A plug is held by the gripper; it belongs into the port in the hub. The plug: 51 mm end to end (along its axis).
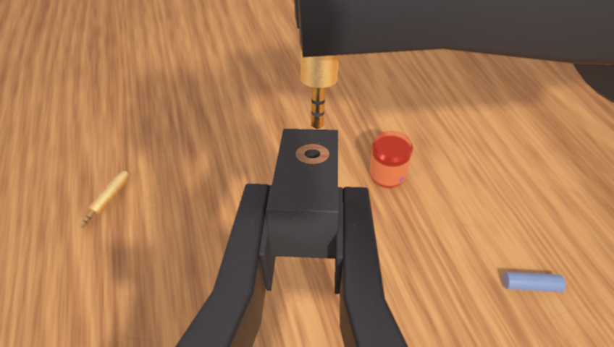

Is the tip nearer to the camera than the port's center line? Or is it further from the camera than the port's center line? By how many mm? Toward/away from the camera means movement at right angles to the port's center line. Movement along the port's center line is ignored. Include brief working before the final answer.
Tip at (317, 126), port at (312, 153)
Gap along the axis ≈ 3.6 mm
Pushed straight in, it lands at (317, 137)
Its miss has a component of 16.2 px further from the camera
Scale that way ≈ 2.09 px/mm
Offset = 16.2 / 2.09 = 7.8 mm
Answer: Further, 7.8 mm
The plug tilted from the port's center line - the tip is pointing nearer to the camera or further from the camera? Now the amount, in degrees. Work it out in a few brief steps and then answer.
If it were straight, the plug would be seen about 58° from end-on
It's seen about 57° from end-on
Its tail end leans 58 - 57 = 1° nearer to the camera, so its tip points further from the camera
Answer: Further, 1°
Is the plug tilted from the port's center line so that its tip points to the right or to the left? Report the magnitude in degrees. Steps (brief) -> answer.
Tip at (317, 126)
10 mm back along its center line: (318, 93)
If it were straight, that would be at (317, 93)
The difference has a component of 1.0 px to the right
At about 3.9 px/mm, that's 1.0 / 3.9 = 0.3 mm
Its tail end leans asin(0.3 / 10) = 2° that way, so its tip points to the left
Answer: Left, 2°
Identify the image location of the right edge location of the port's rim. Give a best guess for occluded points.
(320, 153)
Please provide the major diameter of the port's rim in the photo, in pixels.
16 px
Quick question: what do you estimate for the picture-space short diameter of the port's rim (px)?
9 px
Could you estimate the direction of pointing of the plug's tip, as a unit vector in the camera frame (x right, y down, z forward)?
[-0.02, 0.77, 0.64]
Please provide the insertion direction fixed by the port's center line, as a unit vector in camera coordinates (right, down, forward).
[0.01, 0.78, 0.62]
